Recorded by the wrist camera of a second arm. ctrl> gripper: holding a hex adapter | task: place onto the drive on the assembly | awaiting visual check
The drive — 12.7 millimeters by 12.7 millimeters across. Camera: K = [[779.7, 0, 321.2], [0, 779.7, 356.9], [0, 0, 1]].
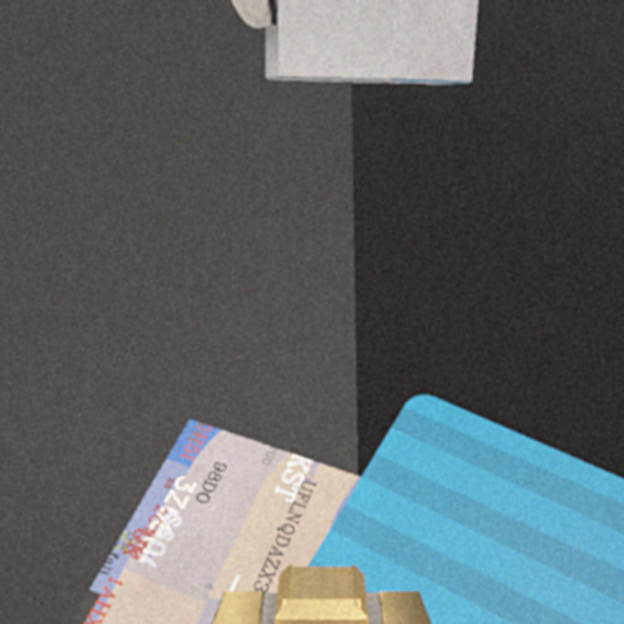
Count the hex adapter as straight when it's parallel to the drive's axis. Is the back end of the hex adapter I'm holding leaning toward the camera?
Yes.
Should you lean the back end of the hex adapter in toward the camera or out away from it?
away
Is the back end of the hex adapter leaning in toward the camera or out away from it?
toward
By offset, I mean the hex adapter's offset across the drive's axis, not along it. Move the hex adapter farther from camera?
No
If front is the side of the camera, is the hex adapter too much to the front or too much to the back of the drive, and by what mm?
Too much to the back, 5.9 mm.
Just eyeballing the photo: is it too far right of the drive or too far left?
It's too far right.
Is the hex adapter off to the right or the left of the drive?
It's off to the right.
